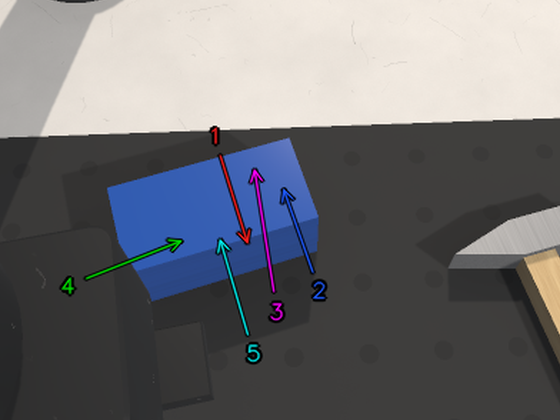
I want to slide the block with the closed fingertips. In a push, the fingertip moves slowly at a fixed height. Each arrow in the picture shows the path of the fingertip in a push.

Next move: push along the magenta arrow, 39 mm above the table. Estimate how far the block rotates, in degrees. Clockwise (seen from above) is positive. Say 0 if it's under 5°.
-43
